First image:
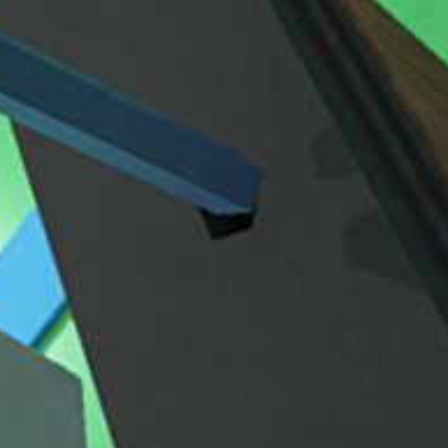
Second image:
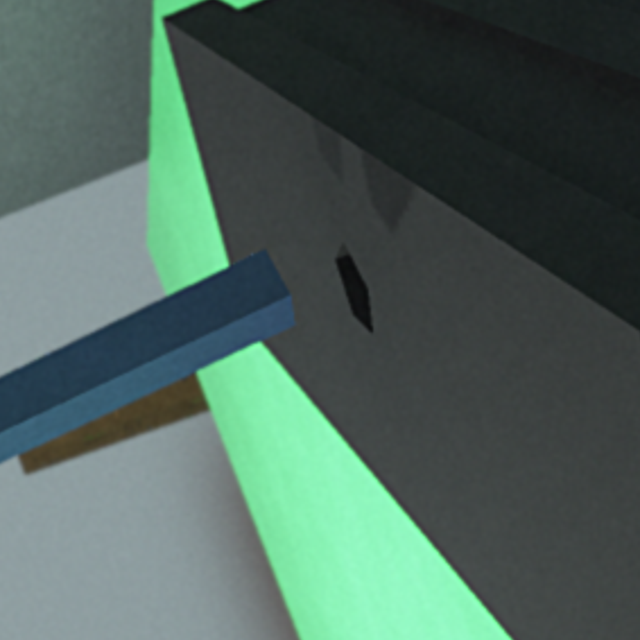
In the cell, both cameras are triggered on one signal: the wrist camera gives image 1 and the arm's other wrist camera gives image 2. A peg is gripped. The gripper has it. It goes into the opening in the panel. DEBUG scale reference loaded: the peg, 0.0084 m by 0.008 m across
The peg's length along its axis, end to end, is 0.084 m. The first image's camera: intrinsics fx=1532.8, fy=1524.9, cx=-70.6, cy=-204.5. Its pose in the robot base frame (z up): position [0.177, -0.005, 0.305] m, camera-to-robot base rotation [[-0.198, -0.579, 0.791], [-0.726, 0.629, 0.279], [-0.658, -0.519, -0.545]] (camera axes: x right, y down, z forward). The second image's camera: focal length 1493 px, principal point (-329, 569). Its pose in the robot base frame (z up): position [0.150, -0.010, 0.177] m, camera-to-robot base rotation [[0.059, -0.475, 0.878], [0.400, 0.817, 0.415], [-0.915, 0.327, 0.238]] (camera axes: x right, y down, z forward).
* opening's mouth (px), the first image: (229, 205)
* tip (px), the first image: (236, 185)
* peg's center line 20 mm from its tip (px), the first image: (135, 136)
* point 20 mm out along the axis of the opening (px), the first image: (140, 146)
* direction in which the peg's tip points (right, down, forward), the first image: [0.71, 0.43, 0.56]
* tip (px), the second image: (275, 284)
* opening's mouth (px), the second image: (354, 288)
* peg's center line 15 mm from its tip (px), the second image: (129, 354)
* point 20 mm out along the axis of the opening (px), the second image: (155, 360)
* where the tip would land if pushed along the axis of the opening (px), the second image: (356, 254)
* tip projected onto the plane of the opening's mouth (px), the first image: (268, 207)
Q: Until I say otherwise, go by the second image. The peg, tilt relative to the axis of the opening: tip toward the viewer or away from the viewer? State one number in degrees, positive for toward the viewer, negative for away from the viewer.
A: -0.7
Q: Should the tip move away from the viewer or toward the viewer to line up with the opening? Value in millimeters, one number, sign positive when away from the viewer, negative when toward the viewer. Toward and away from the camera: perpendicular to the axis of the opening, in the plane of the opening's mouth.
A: 5.4
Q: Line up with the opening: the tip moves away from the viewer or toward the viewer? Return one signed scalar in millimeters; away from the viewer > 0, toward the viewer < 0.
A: 5.4
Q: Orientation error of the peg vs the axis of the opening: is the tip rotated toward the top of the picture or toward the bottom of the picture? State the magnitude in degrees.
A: 5.7 deg up
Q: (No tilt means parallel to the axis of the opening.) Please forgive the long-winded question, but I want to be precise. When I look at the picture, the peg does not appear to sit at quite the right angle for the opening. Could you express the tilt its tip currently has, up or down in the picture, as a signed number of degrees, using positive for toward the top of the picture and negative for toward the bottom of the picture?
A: +5.7°
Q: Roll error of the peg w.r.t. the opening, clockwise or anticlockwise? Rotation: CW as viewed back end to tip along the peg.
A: clockwise
